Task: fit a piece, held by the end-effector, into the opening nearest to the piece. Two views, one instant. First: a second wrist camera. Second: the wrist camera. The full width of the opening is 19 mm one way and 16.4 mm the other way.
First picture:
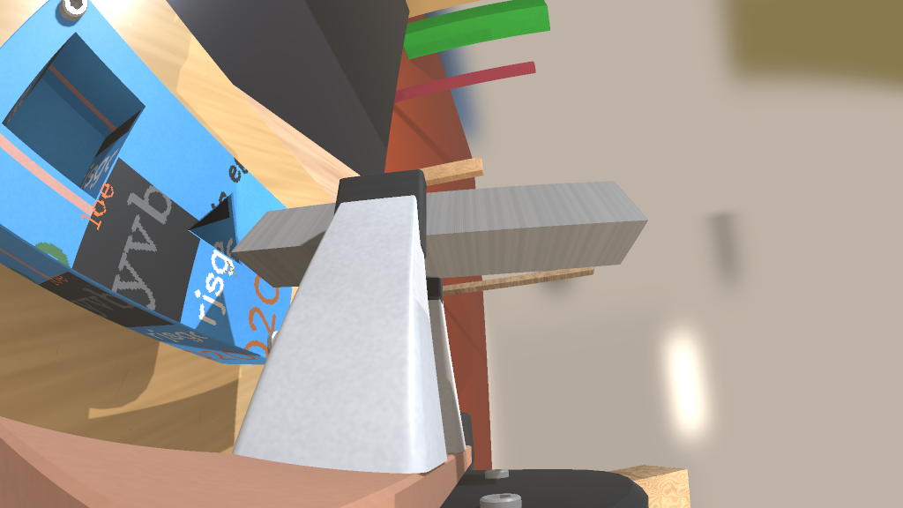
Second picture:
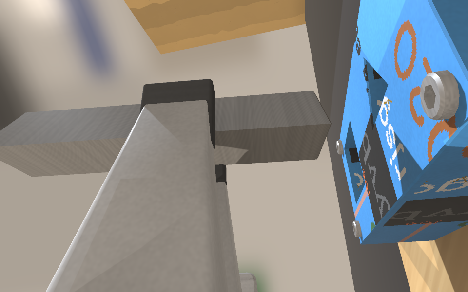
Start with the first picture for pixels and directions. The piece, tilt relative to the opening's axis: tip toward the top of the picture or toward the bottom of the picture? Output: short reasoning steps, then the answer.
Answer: Tip at (256, 250)
50 mm back along its center line: (477, 231)
If it were straight, that would be at (472, 208)
The difference has a component of 26.1 px toward the bottom of the picture
At about 5.26 px/mm, that's 26.1 / 5.26 = 5.0 mm
Its rear end leans asin(5.0 / 50) = 6° that way, so its tip points toward the top of the picture
Answer: Up

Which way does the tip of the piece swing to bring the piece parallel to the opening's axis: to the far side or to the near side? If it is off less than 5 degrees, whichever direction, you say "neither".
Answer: Far side

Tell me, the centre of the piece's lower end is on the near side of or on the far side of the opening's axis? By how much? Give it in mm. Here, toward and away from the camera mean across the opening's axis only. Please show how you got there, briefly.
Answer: The first picture: tip at (256, 250), opening at (221, 229)
The second picture: tip at (321, 124), opening at (373, 91)
Let g be the gap along the axis, d the offset away from the first picture's camera, and s the offset downward in the first picture
s ≈ 7.0 mm
In the first picture it looks 6.8 mm out along the axis: 0.7 g + 0.71 d - 0.03 s = 6.8
In the second picture it looks 12.5 mm out along the axis: 0.97 g - 0.08 d - 0.24 s = 12.5
Solving: g = 14.3 mm, d = -4.2 mm
Answer: Near side, 4.2 mm

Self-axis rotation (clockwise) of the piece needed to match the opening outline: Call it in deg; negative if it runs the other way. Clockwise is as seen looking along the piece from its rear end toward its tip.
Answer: 0
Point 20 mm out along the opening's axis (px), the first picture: (279, 213)
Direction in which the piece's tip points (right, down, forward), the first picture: [-0.99, 0.07, 0.08]
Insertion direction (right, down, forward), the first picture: [-0.97, 0.15, 0.21]
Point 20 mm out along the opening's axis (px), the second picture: (294, 103)
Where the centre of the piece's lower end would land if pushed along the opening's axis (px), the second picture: (382, 116)
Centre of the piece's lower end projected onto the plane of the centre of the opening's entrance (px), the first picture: (216, 259)

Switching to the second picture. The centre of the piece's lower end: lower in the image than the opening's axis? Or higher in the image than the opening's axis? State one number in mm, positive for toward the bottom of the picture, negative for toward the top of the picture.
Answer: 6.4

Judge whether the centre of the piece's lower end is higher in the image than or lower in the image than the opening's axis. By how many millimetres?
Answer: Lower, 6.4 mm
